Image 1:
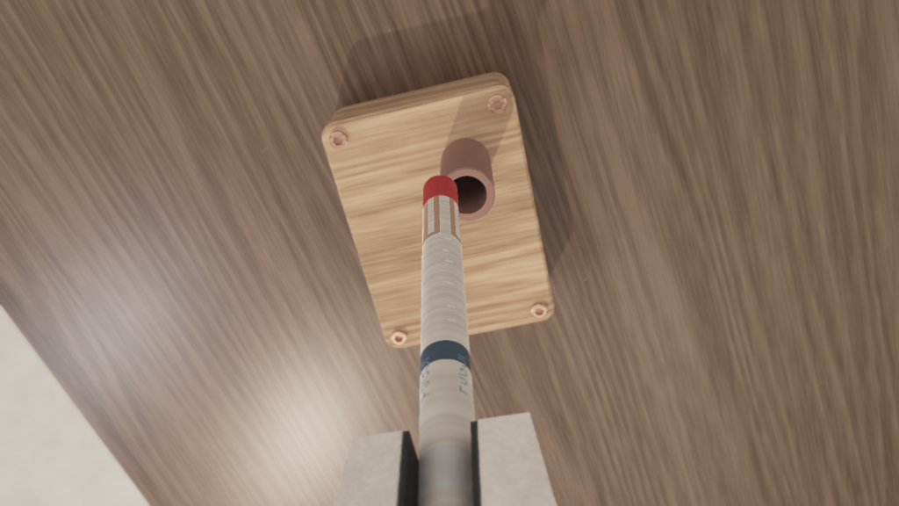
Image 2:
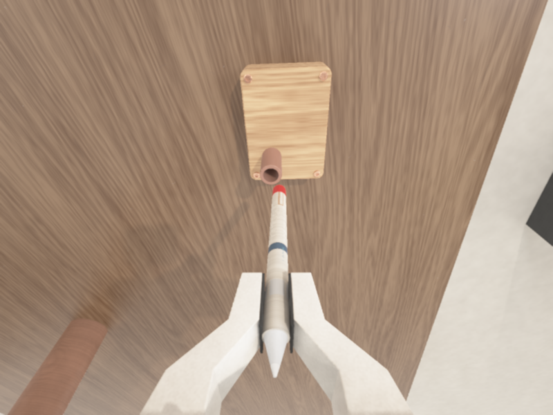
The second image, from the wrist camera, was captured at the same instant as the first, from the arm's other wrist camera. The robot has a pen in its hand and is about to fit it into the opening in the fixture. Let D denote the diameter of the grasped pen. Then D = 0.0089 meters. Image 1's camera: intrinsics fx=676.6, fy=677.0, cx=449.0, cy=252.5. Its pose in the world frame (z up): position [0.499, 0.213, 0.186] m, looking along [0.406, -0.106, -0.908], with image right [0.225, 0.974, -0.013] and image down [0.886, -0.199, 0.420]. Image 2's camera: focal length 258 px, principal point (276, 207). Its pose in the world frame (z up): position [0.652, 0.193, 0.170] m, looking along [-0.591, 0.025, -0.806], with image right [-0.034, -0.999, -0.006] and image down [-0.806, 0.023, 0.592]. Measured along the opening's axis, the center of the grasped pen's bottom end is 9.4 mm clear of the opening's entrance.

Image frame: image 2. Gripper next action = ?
Tilt the pen's back end 8° further from the camera, pivoting on its leading end. Move the pen 6.1 mm to the left and 6.3 mm nearer to the camera. Then slide it straight in.
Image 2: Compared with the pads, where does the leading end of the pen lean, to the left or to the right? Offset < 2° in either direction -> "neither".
neither
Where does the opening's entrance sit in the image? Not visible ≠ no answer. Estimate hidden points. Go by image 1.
(466, 195)
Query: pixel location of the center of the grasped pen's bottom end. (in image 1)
(440, 188)
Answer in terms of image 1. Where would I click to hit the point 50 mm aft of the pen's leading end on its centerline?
(443, 302)
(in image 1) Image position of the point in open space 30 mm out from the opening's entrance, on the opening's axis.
(467, 238)
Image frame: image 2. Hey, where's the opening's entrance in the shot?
(270, 175)
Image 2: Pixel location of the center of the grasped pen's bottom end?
(279, 190)
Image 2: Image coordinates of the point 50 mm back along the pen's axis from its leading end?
(278, 229)
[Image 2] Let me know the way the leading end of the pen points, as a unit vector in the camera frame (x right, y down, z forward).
[0.02, -0.48, 0.88]
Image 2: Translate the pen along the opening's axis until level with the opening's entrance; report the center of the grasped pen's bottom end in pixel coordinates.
(279, 183)
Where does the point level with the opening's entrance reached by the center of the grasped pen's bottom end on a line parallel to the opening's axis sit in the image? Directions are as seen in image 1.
(441, 177)
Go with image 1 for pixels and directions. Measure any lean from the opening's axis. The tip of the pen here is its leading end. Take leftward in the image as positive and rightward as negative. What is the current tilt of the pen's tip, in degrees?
2°
